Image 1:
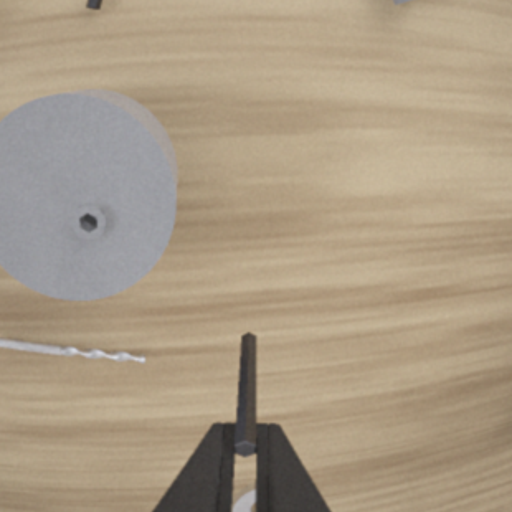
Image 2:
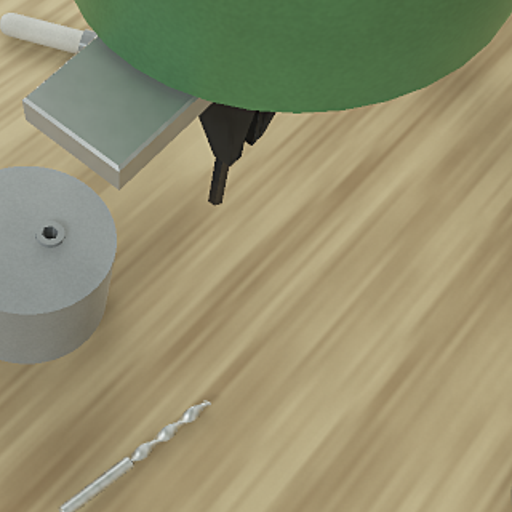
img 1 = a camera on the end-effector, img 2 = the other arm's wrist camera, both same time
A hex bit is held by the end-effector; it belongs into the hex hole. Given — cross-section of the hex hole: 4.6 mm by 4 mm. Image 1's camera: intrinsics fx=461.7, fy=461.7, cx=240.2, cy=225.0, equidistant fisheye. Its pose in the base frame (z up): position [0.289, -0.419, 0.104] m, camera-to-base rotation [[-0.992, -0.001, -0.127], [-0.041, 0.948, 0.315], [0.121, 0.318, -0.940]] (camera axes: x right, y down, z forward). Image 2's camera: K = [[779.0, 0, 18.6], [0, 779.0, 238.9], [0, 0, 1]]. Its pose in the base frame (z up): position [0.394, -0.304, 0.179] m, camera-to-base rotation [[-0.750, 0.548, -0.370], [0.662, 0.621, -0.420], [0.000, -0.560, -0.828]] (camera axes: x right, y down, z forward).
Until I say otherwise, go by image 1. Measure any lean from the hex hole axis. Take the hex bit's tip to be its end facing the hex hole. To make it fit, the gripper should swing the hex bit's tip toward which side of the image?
Left
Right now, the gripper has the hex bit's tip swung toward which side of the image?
Right
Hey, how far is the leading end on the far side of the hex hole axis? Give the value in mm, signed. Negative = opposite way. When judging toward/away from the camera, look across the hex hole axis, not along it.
22
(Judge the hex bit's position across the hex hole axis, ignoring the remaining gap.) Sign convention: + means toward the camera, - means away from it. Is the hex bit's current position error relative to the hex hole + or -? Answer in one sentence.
The error is -.
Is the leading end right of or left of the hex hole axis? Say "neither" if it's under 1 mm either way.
right
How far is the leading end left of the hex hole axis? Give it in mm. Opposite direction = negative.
-37
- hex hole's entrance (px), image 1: x=88, y=222
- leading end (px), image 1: x=249, y=338
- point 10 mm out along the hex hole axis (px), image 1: x=79, y=238
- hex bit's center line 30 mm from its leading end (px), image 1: x=245, y=429
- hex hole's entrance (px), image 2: x=50, y=232
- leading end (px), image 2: x=215, y=199
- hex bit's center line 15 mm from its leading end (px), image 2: x=221, y=167
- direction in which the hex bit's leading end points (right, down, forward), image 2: [0.12, 0.47, 0.87]
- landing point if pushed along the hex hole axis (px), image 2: x=209, y=217
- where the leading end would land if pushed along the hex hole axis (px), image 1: x=244, y=320
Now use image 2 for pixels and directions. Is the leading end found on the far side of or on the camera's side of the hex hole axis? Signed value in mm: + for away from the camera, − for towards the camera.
15
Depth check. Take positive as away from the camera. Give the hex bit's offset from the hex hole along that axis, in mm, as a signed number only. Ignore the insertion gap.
+15
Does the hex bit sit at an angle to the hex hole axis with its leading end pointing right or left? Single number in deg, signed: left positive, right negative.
-5
